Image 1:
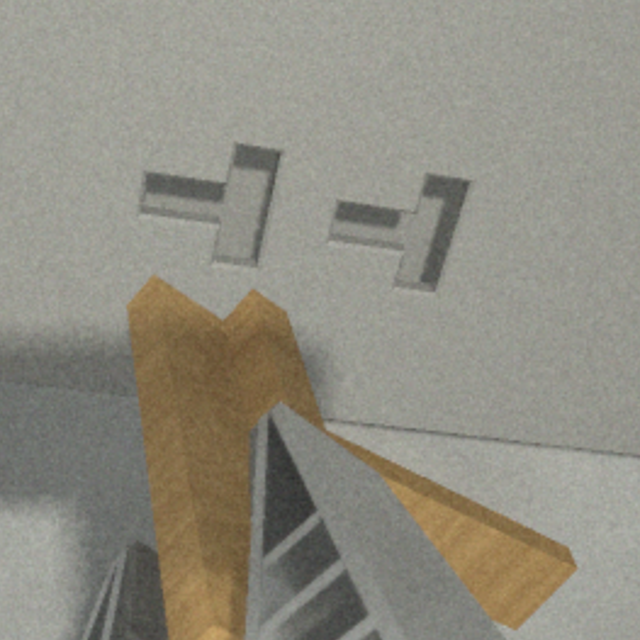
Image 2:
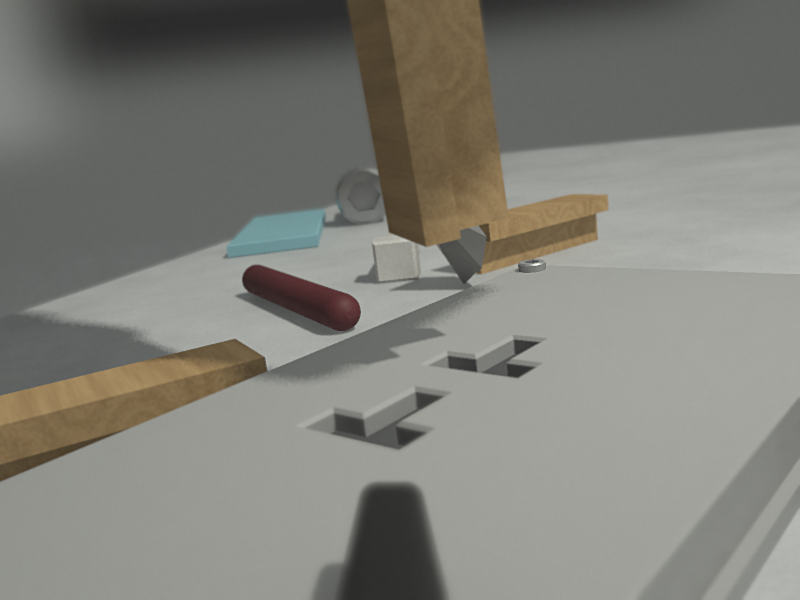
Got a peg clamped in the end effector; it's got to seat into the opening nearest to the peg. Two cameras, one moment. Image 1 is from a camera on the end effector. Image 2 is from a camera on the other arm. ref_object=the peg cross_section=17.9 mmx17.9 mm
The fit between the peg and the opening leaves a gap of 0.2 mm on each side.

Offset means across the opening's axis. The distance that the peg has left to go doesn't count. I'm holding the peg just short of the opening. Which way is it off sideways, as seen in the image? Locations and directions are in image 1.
Left.
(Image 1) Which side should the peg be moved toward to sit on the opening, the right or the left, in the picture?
right
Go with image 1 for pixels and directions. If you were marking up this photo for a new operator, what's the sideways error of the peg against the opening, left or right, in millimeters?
Left, 3.4 mm
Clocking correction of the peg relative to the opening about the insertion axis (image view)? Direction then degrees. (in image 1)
CCW 30 deg
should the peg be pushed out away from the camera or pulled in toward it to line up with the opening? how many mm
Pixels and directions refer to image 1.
pulled in toward the camera, 7.2 mm
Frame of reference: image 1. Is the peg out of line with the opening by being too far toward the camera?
No
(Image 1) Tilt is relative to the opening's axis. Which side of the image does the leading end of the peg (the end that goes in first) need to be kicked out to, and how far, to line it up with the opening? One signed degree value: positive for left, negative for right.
-4°
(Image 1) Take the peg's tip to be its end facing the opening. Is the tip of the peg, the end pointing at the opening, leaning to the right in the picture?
No
